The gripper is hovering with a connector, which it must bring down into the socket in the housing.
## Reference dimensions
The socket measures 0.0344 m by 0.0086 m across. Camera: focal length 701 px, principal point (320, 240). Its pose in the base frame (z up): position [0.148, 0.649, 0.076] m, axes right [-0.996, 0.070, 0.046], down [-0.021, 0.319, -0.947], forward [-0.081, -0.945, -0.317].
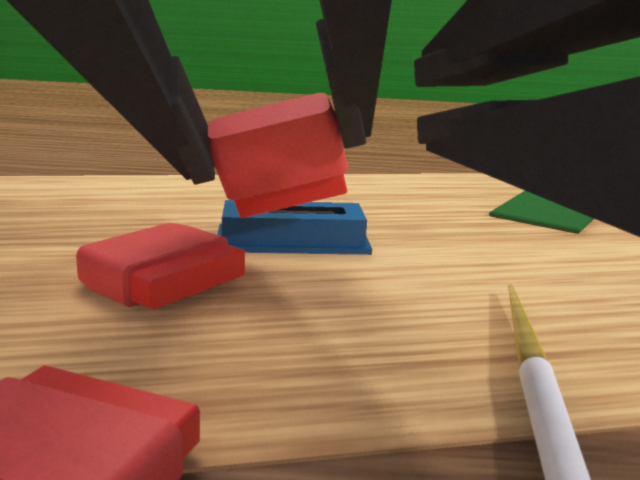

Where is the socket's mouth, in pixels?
(293, 209)

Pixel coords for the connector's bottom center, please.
(292, 198)

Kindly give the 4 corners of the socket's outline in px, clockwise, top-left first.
(242, 204), (343, 207), (346, 214), (241, 212)

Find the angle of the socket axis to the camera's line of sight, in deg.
73.9

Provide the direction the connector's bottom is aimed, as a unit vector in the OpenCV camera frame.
[0.20, 0.73, 0.65]

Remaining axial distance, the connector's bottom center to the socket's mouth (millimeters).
8.1 mm

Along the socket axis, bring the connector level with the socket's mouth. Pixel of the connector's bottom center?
(291, 223)

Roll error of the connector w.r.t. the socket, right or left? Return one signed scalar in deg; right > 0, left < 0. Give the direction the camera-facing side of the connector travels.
0.0

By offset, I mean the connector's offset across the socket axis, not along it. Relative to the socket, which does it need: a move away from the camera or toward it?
away

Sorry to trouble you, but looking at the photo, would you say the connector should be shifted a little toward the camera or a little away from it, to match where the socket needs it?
away

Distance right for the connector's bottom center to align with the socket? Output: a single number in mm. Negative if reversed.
0.4

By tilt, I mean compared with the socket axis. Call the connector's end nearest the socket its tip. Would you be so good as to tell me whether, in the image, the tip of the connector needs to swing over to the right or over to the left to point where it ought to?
It needs to swing 14.8° over to the left.

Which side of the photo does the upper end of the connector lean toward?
The left.

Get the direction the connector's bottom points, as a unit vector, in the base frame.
[-0.27, -0.37, -0.89]

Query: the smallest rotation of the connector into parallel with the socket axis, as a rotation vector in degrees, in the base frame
[22, -16, 0]

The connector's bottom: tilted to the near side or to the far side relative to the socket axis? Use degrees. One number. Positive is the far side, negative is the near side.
23.1

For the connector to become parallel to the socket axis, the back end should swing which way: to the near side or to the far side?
far side

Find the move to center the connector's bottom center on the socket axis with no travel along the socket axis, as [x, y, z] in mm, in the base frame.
[-1.1, -15.9, 0.0]

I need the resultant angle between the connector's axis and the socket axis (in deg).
27.2
